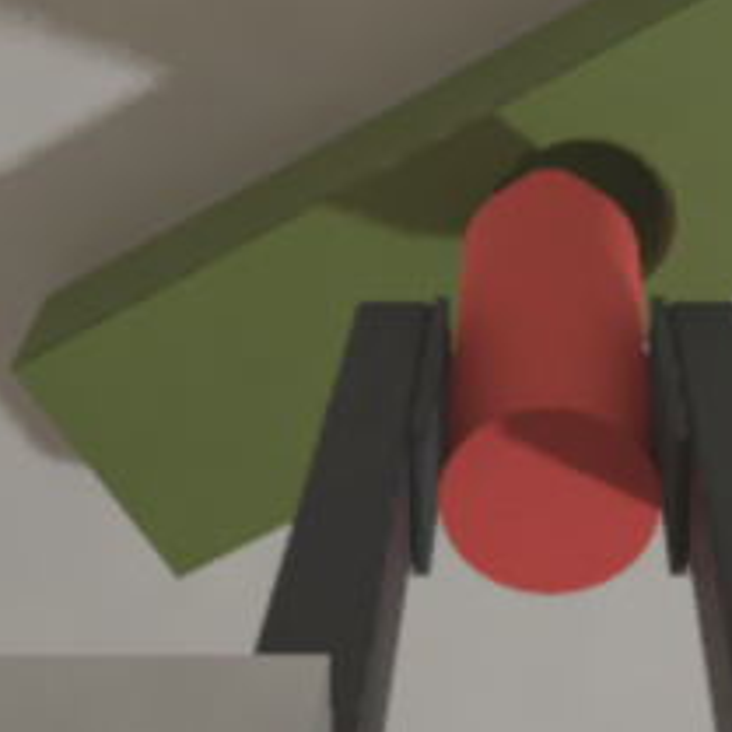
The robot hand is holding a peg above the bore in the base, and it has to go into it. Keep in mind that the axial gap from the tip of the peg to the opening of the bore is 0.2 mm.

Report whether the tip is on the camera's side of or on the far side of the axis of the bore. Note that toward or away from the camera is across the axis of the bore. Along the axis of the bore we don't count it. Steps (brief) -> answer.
Tip at (549, 207), bore at (582, 220)
Gap along the axis ≈ 0.2 mm
Pushed straight in, it lands at (549, 207)
Its miss has a component of 13.7 px towards the camera
Scale that way ≈ 8.99 px/mm
Offset = 13.7 / 8.99 = 1.5 mm
So: Camera's side
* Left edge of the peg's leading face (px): (507, 208)
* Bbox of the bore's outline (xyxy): [498, 143, 666, 294]
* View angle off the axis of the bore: 28°
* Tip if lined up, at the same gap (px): (582, 220)
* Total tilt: 0°
